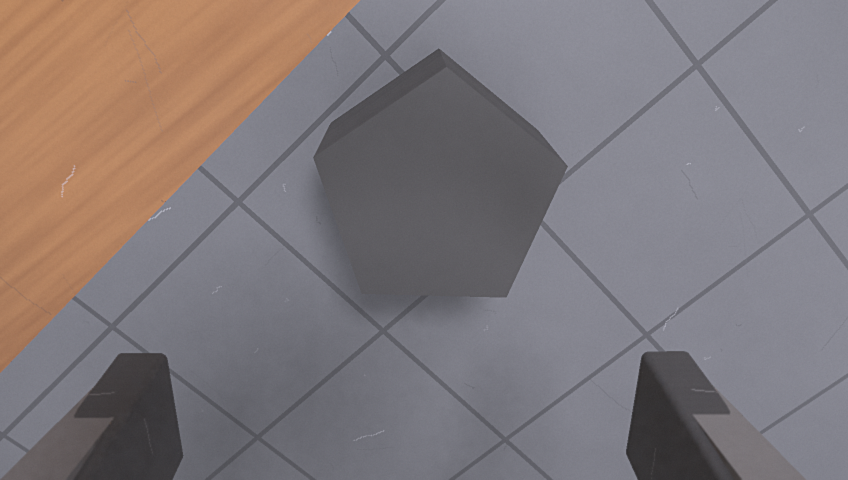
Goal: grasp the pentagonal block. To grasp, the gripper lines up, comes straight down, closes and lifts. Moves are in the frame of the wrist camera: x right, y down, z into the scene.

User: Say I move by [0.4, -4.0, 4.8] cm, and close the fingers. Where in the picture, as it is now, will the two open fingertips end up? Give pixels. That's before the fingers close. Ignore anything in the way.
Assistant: [269, 182] and [583, 183]

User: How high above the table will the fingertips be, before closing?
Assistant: 2.0 cm

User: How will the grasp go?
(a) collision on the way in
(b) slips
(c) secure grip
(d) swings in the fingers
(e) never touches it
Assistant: c
